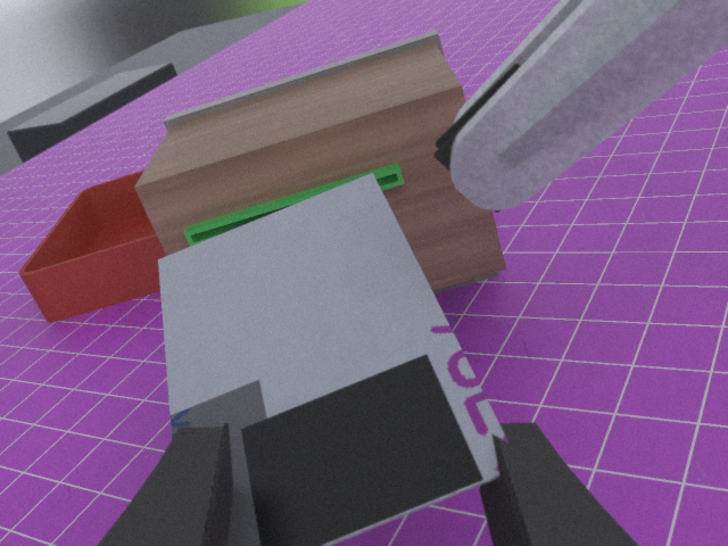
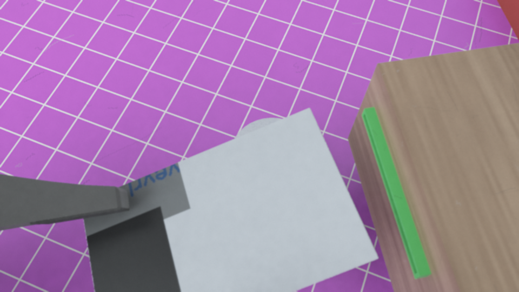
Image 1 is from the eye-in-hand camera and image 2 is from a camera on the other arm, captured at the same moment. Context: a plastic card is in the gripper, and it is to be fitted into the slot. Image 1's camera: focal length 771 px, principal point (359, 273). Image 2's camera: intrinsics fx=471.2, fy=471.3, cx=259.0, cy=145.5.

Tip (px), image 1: (265, 217)
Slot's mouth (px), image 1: (293, 208)
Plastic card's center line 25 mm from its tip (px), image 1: (284, 283)
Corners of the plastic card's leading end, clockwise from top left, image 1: (163, 256), (366, 174), (368, 177), (165, 259)
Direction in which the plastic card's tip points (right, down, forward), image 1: [-0.24, -0.61, 0.76]
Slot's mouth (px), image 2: (387, 187)
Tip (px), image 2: (341, 176)
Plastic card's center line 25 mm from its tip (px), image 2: (267, 206)
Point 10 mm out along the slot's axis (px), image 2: (358, 192)
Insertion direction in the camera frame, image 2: [0.98, -0.15, 0.10]
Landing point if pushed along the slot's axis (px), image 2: (388, 168)
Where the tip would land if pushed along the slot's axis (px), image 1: (270, 192)

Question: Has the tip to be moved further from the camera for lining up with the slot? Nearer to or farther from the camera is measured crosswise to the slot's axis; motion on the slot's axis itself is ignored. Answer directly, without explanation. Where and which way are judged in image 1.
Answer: Yes

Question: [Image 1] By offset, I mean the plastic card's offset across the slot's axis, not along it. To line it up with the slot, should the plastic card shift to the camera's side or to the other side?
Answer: the other side

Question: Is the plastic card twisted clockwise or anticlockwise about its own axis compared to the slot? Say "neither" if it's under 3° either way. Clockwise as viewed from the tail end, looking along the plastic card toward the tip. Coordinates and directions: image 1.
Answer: neither

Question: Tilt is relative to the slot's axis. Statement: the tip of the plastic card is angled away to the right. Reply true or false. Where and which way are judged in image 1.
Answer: false

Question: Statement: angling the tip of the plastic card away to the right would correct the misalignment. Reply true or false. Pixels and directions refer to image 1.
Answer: true

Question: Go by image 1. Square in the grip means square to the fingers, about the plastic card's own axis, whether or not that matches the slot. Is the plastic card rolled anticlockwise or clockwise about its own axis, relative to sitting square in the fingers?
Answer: Anticlockwise

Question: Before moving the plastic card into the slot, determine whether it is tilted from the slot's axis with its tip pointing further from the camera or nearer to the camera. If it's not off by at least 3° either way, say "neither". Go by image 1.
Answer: Nearer

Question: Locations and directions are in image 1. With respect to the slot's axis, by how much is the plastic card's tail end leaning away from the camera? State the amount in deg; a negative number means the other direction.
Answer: 9

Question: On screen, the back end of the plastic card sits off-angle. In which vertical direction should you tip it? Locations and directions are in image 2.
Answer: Up

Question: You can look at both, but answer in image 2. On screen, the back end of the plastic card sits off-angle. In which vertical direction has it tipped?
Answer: Down
